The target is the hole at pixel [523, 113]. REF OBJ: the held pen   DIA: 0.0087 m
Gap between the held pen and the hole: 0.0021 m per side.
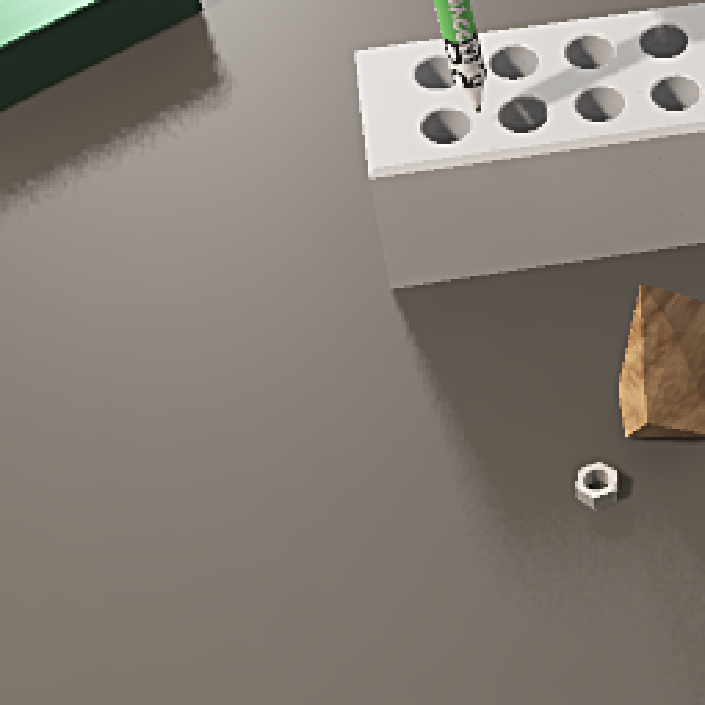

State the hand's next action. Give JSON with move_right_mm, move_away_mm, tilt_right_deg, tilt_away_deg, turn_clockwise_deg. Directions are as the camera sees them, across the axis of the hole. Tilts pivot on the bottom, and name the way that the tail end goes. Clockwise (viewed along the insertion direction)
{"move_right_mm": 11.4, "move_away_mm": 2.0, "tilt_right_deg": 4, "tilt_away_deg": 1, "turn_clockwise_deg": 0}
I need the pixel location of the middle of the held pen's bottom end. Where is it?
(478, 112)
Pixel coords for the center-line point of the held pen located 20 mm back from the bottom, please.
(465, 57)
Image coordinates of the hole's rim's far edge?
(521, 96)
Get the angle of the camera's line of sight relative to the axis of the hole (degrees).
46
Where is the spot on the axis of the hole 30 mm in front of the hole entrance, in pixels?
(513, 27)
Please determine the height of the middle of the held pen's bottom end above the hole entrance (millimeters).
4.4
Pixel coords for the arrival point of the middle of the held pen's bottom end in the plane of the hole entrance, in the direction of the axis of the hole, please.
(480, 124)
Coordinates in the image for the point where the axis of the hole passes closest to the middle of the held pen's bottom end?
(522, 101)
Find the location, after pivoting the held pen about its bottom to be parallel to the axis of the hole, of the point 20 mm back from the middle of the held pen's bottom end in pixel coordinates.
(470, 55)
